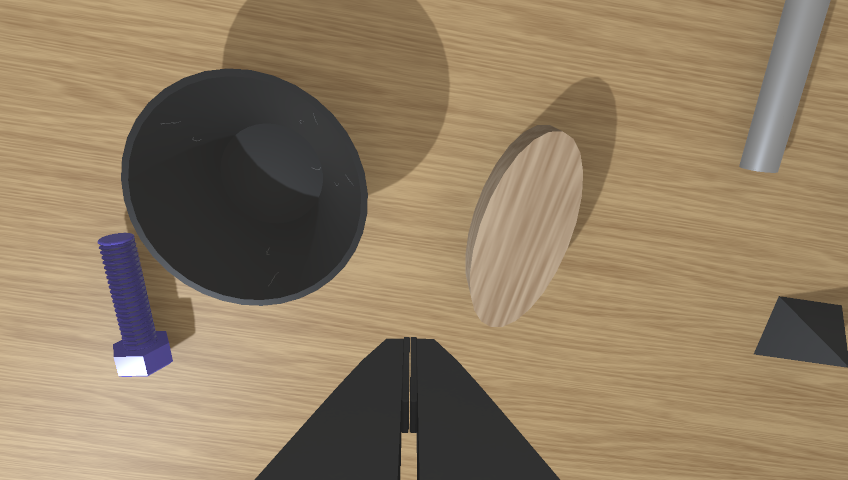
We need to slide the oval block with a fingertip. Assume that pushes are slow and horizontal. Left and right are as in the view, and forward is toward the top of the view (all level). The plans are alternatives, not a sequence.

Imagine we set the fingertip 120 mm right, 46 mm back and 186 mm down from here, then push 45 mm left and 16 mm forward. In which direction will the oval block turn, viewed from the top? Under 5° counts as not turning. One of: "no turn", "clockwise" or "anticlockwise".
no turn

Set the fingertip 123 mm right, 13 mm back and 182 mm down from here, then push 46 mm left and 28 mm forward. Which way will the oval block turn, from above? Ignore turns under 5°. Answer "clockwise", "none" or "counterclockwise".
counterclockwise

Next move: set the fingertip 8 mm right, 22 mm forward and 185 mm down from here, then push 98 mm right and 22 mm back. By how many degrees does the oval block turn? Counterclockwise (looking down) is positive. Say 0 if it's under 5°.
-47

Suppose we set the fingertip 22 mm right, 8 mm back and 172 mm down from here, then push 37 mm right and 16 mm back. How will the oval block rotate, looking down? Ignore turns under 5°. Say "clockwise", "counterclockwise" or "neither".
neither

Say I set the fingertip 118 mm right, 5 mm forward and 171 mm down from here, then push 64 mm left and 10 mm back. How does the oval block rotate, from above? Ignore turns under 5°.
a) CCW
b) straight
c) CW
a

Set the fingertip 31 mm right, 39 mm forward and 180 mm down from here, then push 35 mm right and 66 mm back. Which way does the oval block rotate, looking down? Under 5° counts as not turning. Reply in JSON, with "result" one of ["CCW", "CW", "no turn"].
{"result": "CW"}

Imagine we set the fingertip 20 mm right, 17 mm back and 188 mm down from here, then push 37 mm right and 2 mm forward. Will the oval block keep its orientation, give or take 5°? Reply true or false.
false

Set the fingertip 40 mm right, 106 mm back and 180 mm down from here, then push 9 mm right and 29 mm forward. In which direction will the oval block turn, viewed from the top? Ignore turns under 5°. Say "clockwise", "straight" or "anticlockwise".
straight

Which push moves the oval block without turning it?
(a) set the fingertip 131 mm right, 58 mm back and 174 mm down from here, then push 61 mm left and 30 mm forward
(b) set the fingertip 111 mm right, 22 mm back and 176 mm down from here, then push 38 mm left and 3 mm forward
(a)
